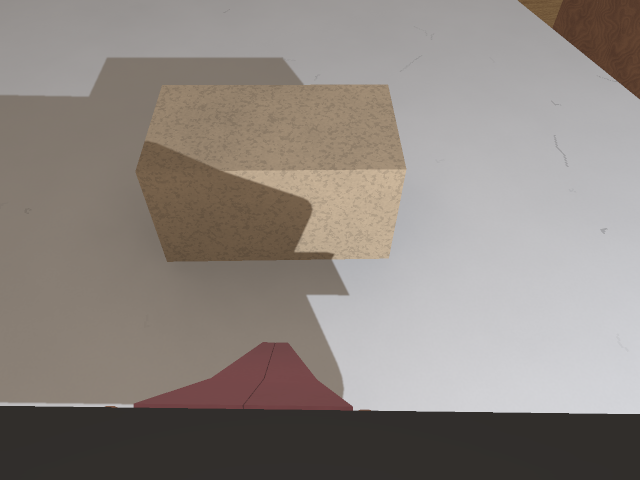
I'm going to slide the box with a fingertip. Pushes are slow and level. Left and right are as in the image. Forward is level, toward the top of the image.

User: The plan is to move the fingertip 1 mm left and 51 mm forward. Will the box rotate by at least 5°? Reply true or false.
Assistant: false
